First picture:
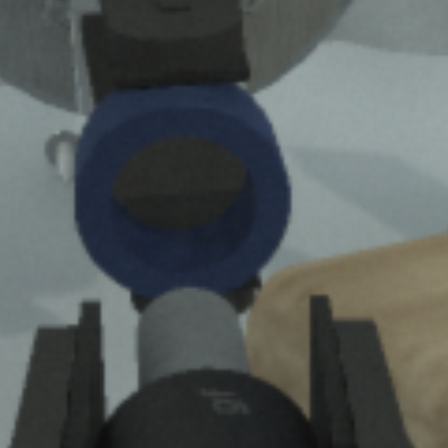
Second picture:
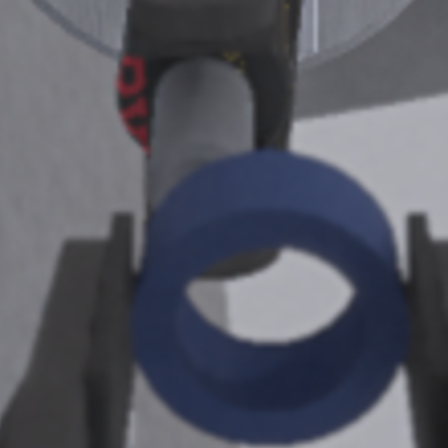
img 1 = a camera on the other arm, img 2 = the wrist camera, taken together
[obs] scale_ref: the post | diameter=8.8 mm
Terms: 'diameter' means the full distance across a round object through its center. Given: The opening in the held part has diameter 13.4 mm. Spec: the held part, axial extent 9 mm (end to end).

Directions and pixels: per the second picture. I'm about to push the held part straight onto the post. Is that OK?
No. Shift the held part 5.5 mm left. Then guide it straight on.

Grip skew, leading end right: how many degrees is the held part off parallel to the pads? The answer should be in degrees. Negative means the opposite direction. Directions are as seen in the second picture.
0

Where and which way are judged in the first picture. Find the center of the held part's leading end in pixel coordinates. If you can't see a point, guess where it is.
(183, 205)

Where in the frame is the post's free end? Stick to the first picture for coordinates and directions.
(188, 328)

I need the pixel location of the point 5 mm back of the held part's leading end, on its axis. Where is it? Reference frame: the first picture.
(180, 183)

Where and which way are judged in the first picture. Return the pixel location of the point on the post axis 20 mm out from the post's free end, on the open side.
(175, 225)

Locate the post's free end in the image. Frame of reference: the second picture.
(199, 195)

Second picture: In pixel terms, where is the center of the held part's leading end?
(269, 264)

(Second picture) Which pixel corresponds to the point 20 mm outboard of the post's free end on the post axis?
(194, 326)

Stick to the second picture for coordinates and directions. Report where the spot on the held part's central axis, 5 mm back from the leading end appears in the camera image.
(269, 299)

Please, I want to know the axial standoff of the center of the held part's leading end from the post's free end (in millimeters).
12.4 mm

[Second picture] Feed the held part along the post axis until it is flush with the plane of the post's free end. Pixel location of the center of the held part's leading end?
(266, 188)

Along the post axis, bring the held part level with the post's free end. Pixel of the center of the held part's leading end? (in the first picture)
(192, 269)
